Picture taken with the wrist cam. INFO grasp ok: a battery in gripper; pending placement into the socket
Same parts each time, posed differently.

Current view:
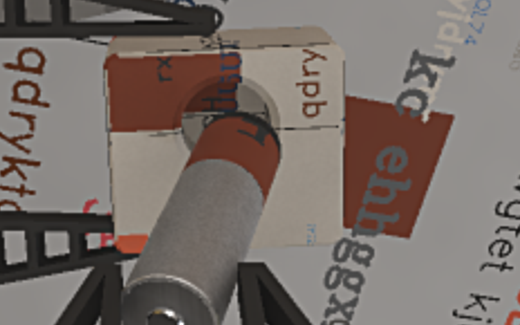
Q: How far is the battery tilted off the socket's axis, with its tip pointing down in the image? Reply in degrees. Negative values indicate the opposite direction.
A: -13.1
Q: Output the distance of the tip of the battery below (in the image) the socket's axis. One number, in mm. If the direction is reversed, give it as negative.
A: 1.5
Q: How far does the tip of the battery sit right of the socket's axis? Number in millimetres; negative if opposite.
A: 1.9
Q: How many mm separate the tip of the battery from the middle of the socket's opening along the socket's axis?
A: Hard to tell when looking along the axis: roughly 1 to 21 mm. A look from the side would help.

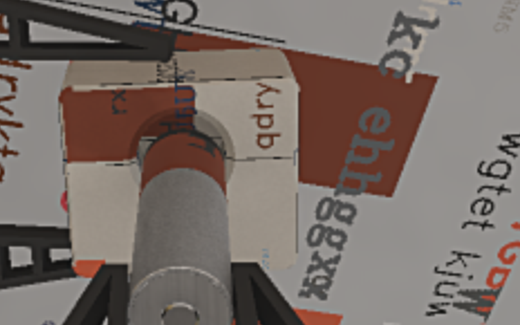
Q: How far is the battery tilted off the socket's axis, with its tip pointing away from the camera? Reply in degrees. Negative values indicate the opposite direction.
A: -3.0
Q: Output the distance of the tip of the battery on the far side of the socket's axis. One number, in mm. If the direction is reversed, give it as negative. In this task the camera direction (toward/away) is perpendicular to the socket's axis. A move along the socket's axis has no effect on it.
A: -0.8
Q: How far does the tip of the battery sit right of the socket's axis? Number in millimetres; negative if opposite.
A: 0.3
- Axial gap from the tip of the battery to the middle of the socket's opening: 5.9 mm

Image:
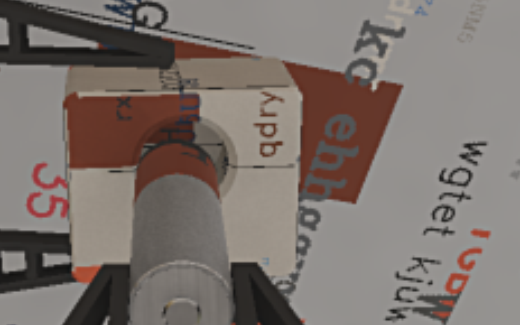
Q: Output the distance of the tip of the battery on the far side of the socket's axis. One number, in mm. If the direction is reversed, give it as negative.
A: -0.4
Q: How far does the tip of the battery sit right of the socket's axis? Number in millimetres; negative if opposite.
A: -1.9
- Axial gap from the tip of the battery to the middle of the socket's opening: 5.7 mm

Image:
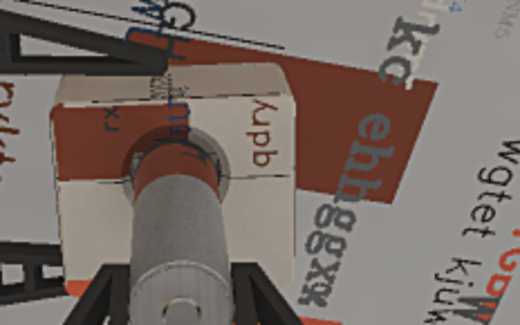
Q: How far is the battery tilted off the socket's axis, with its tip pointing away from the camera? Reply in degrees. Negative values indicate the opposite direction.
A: 0.0
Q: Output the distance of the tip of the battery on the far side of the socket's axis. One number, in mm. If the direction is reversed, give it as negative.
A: 0.0
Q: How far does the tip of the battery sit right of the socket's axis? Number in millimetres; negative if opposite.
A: 0.0
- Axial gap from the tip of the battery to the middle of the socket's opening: 0.1 mm

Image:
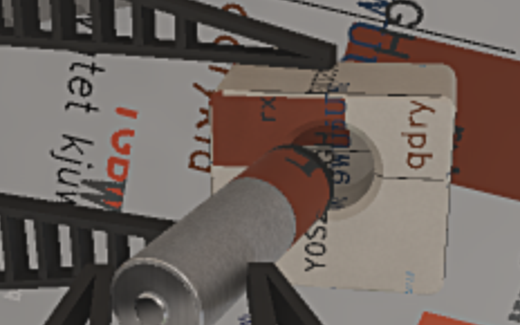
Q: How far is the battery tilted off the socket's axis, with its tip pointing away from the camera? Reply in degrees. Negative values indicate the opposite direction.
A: -4.0
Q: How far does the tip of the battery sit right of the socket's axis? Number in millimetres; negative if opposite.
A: -4.6
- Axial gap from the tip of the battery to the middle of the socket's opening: 7.9 mm

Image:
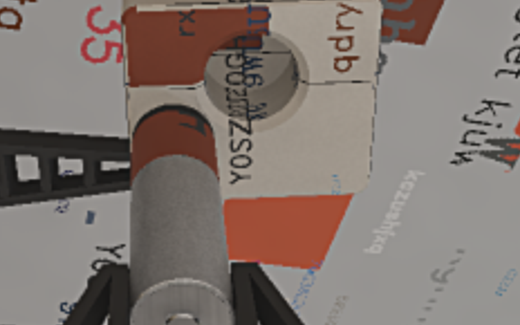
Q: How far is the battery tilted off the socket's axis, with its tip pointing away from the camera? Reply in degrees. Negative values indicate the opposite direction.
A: -0.1
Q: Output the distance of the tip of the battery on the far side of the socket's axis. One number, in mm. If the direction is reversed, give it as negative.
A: 8.8
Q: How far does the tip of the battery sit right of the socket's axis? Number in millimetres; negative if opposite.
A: -14.2
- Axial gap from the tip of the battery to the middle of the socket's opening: 1.2 mm

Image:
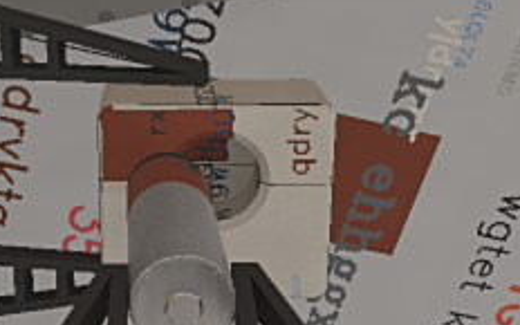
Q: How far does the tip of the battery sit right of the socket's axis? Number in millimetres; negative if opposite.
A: -9.0
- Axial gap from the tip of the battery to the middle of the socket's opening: 5.0 mm

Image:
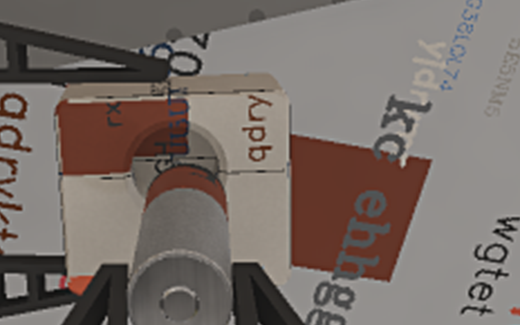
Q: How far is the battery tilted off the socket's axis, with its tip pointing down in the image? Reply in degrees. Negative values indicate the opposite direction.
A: -0.1
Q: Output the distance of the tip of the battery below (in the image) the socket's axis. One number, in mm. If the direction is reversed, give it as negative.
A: 3.7
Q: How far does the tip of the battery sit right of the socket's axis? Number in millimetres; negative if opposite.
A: 1.8
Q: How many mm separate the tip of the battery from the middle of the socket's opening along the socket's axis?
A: Hard to tell when looking along the axis: roughly 0 to 21 mm. A look from the side would help.
